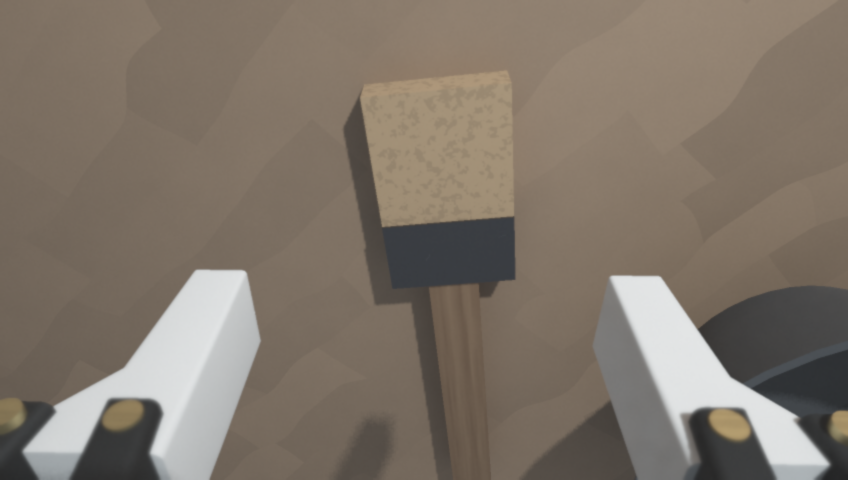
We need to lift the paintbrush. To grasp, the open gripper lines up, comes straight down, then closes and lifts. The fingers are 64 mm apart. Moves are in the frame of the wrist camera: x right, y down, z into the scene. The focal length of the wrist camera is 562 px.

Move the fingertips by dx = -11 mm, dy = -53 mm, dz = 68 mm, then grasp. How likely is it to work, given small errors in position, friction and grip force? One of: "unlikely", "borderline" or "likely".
unlikely

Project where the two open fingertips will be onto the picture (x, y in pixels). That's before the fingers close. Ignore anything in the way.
(286, 107) and (495, 109)
